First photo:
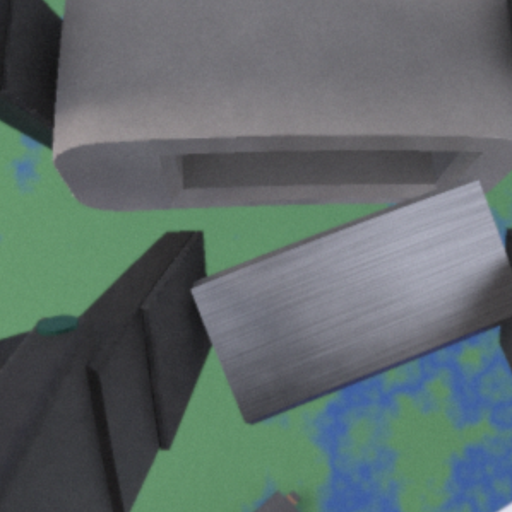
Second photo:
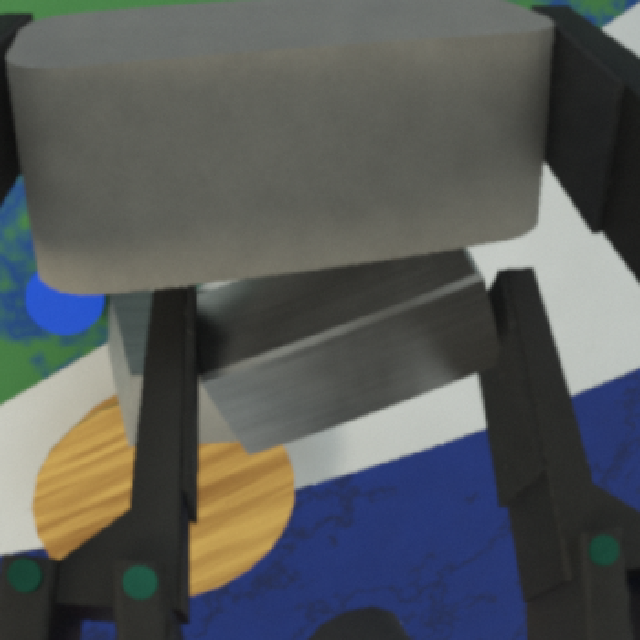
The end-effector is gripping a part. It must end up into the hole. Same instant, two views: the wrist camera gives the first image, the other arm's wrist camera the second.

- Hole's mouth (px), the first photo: (316, 176)
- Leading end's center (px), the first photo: (329, 231)
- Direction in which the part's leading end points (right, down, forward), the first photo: [-0.36, -0.93, -0.13]
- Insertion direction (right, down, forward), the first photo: [-0.06, -0.99, 0.10]
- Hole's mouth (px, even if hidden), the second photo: (311, 210)
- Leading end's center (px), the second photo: (326, 287)
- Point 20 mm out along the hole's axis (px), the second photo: (313, 318)
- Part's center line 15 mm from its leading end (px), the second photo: (352, 346)
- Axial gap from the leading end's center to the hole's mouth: 11 mm
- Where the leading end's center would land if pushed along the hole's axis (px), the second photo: (326, 224)
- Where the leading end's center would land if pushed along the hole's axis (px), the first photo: (325, 165)
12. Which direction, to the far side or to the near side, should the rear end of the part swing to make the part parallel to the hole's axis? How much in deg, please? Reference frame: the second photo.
15 deg to the near side
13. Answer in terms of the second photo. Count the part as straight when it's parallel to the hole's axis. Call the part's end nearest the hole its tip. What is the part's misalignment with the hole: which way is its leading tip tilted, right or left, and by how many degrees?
Left, 16 degrees
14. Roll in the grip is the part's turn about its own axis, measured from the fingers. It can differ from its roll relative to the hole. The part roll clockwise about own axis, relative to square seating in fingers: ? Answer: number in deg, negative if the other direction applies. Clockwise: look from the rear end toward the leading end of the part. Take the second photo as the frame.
7
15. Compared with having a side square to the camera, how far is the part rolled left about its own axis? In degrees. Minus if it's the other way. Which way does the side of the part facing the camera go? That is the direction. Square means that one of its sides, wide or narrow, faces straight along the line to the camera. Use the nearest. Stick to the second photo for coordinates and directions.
4
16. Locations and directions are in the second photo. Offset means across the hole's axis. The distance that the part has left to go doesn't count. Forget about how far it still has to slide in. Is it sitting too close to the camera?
Yes
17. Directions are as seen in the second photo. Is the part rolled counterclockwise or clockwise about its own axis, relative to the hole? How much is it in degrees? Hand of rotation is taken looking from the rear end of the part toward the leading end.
5 deg counterclockwise
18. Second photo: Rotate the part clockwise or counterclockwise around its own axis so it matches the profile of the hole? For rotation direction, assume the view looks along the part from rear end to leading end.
Clockwise
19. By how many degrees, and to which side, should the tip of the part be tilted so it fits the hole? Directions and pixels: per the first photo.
18° to the right
